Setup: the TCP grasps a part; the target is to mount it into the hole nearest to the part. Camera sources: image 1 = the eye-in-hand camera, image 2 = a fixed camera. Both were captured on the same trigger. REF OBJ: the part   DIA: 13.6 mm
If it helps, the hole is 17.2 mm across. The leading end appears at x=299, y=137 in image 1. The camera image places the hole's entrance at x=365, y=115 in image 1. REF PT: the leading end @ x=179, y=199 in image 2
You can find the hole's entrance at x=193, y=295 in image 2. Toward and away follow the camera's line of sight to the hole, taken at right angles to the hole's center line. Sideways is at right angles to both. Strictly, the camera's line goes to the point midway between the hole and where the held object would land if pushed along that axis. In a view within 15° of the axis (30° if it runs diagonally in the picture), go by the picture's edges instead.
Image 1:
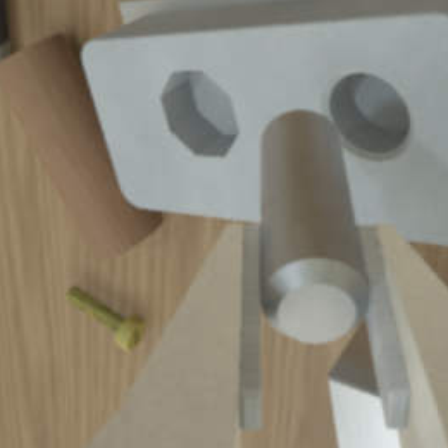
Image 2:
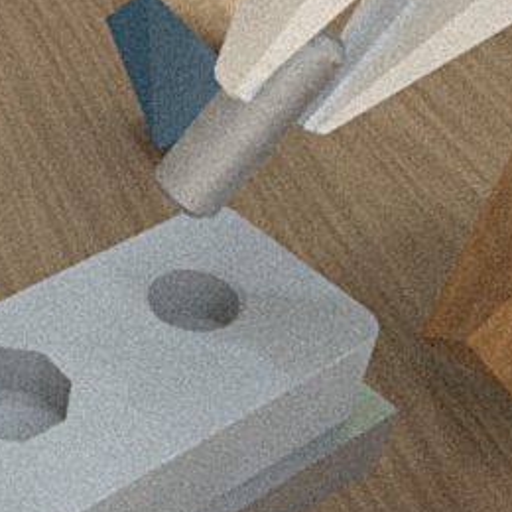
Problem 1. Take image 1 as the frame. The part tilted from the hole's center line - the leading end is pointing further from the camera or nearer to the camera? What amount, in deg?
19 degrees further
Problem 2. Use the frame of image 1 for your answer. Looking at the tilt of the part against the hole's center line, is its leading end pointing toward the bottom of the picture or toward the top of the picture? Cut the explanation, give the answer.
Up
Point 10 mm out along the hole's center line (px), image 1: x=343, y=139
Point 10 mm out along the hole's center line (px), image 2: x=200, y=255
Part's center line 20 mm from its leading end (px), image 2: x=251, y=112
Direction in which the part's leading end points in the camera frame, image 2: [-0.52, 0.69, 0.51]
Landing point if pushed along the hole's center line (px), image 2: x=166, y=283
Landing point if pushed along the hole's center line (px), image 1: x=350, y=90
